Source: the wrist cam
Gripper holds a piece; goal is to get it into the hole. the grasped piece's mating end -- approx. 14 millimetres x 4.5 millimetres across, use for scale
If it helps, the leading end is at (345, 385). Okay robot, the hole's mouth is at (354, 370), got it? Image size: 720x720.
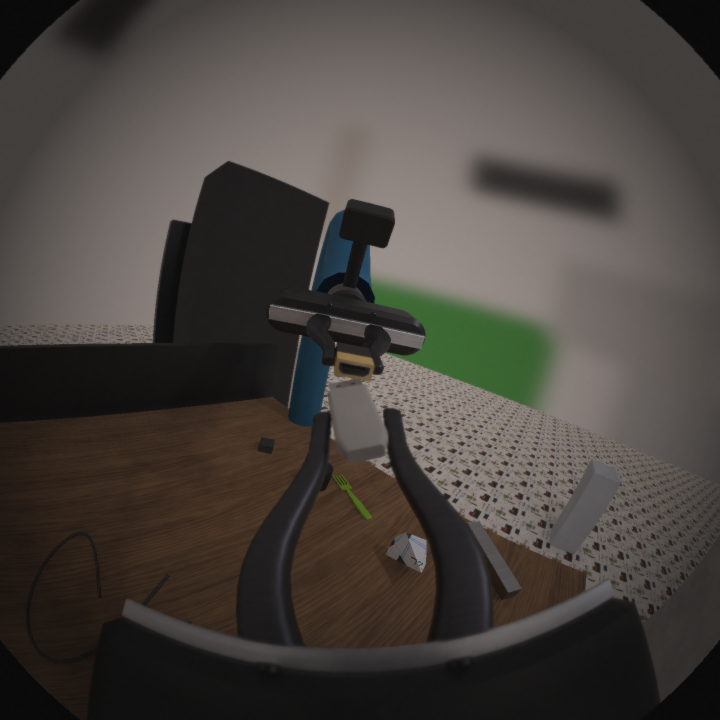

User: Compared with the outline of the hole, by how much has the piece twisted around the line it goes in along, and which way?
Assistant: Anticlockwise, 20°.

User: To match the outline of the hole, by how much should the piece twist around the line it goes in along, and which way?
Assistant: Clockwise, 20°.

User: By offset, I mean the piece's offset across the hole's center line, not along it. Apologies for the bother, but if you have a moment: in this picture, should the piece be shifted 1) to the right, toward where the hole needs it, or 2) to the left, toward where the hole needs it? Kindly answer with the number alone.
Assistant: 1

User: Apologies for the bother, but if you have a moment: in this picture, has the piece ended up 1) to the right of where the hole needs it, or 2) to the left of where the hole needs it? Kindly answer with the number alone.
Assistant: 2

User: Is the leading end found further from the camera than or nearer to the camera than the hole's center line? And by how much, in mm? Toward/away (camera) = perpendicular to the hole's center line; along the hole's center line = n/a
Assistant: further, 3.3 mm

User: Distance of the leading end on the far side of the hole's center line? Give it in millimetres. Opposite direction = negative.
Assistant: 3.3

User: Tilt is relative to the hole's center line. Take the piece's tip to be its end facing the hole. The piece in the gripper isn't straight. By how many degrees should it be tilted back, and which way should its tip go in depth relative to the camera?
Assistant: 2°, tip away from the camera
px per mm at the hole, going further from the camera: 2.0
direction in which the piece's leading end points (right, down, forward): [-0.18, -0.36, 0.91]
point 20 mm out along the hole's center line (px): (356, 389)
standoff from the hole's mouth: 8.0 mm
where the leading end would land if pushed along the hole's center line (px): (344, 377)
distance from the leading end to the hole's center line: 5.8 mm
